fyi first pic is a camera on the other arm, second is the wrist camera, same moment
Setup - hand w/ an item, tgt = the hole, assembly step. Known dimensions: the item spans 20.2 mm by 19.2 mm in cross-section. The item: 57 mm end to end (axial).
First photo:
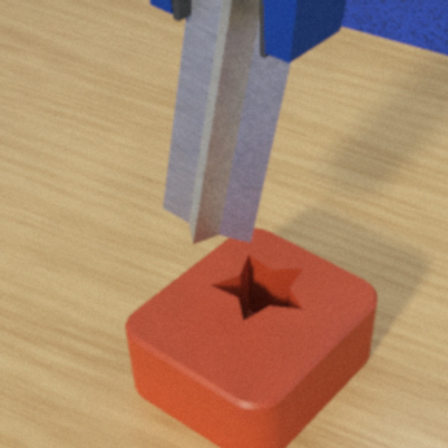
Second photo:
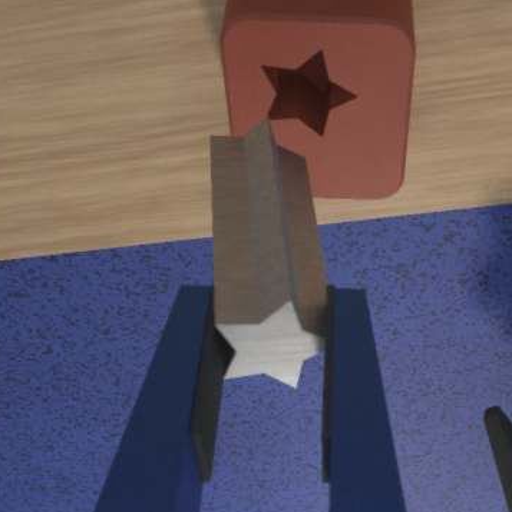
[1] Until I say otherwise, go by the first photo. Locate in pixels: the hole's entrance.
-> (261, 287)
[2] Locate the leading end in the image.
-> (212, 217)
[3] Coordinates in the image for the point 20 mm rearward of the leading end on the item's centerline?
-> (226, 137)
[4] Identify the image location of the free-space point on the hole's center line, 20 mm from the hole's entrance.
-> (262, 216)
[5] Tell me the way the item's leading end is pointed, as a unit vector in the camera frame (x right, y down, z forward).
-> [-0.22, 0.65, 0.72]
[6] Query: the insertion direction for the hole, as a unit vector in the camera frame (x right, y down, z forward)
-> [-0.05, 0.67, 0.74]
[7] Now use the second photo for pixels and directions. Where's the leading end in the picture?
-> (254, 160)
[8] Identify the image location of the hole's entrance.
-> (305, 94)
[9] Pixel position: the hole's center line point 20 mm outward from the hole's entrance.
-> (301, 152)
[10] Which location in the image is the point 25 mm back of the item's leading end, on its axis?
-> (261, 231)
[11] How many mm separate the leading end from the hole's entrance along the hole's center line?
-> 17.5 mm
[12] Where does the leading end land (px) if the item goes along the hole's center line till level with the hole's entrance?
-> (261, 110)
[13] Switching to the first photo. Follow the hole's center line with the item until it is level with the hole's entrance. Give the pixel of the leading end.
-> (215, 278)
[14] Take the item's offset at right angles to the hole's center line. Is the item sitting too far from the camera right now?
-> Yes
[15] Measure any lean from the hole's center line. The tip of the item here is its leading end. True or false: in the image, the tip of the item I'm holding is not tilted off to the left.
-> False
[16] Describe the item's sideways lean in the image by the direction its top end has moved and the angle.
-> Right, 10°
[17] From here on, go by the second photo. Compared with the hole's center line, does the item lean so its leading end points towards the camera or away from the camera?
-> away
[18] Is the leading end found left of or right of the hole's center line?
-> left
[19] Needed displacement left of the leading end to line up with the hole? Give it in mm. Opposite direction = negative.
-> -9.4
